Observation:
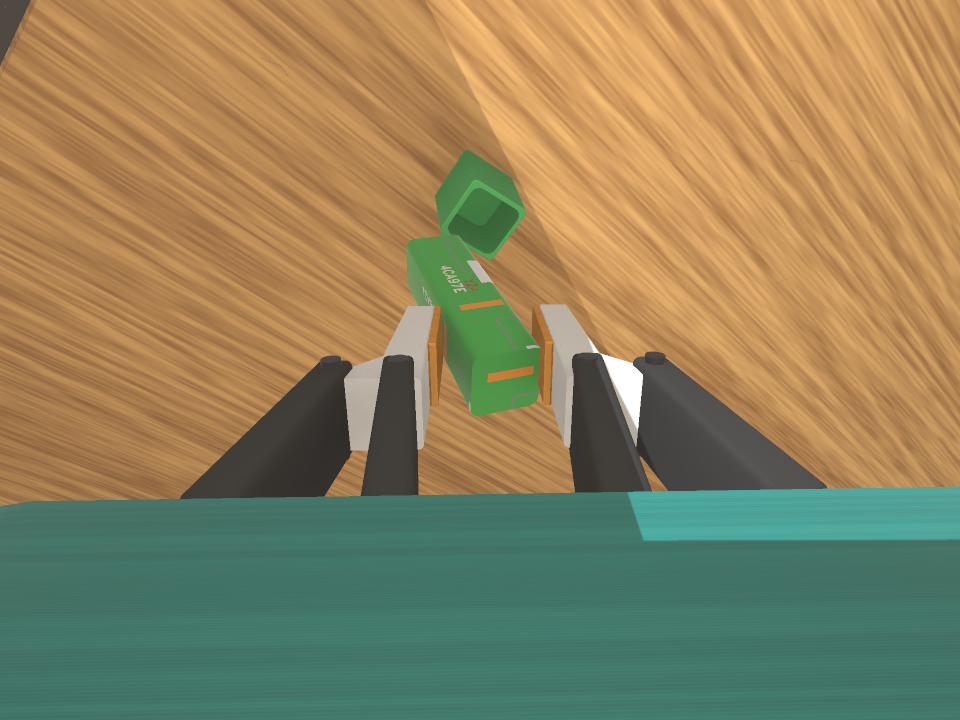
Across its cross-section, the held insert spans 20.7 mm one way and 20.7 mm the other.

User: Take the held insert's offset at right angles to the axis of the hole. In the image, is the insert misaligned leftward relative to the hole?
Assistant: Yes
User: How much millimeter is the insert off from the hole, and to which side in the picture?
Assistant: 21.0 mm to the left
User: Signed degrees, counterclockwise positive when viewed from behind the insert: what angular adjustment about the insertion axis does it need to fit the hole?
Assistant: -32
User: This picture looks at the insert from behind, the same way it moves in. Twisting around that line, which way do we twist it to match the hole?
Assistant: Clockwise.
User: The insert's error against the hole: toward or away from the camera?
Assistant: Away
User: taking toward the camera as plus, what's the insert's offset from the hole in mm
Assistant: -7.2 mm
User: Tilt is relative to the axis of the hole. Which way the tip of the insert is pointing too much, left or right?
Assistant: It points too much to the left.
